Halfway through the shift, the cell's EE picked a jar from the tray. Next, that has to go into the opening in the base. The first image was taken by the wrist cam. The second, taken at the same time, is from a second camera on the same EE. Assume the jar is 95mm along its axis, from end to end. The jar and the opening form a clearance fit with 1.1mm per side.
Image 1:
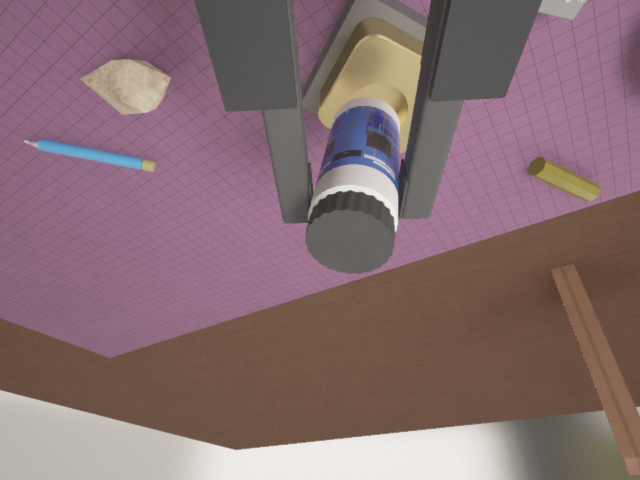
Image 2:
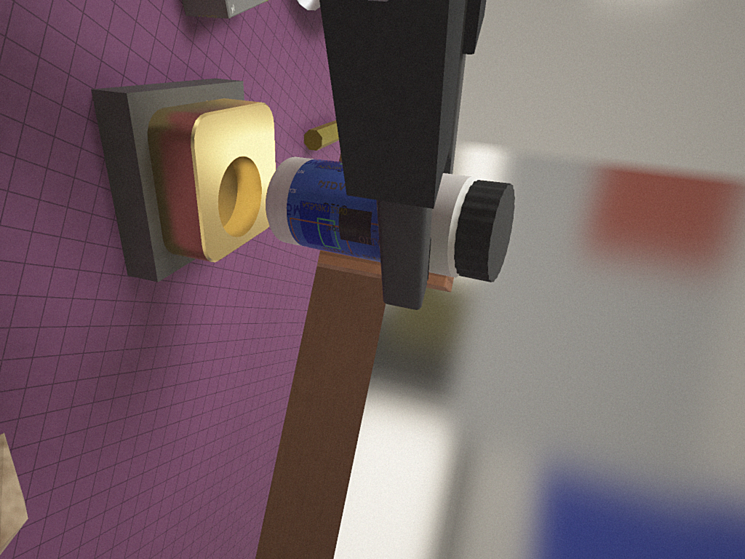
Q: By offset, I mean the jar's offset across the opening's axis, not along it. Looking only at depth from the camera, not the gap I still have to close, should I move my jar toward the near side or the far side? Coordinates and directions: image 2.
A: Toward the far side.

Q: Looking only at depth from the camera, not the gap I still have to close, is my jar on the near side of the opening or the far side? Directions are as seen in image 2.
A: It's on the near side.

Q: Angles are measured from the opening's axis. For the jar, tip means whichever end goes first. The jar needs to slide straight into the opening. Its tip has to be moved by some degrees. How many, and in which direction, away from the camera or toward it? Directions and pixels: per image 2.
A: 11 degrees, toward the camera.

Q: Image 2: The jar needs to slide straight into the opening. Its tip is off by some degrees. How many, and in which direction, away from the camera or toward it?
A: 11 degrees, away from the camera.

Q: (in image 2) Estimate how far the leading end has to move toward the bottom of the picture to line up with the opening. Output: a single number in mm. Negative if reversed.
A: 2.3

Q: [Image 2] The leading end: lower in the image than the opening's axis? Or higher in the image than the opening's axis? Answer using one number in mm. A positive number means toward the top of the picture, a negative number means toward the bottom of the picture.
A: 2.3

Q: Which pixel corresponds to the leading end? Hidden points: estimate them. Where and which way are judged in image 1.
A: (366, 127)

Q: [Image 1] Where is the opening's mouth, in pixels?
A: (376, 112)

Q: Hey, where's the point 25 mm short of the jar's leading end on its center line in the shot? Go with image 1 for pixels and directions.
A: (362, 151)

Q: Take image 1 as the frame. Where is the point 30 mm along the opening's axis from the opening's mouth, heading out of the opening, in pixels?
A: (379, 142)

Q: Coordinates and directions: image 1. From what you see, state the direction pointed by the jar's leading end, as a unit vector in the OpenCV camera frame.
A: [0.16, -0.70, 0.70]

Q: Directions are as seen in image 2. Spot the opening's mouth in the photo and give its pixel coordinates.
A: (241, 197)

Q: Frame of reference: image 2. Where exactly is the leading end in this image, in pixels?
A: (290, 200)

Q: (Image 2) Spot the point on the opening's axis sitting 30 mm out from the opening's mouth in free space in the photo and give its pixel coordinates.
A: (296, 206)

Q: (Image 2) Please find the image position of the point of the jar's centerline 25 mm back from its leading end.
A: (337, 207)

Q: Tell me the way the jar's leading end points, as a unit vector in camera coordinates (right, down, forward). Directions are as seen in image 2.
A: [-0.89, -0.20, 0.42]

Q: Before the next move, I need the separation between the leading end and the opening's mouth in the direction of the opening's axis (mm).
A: 33.8

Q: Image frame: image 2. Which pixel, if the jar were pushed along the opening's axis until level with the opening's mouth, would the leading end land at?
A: (224, 189)

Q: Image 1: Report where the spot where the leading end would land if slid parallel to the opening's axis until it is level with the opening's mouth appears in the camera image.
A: (363, 93)

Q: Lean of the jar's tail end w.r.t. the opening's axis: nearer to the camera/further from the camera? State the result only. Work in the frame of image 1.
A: nearer
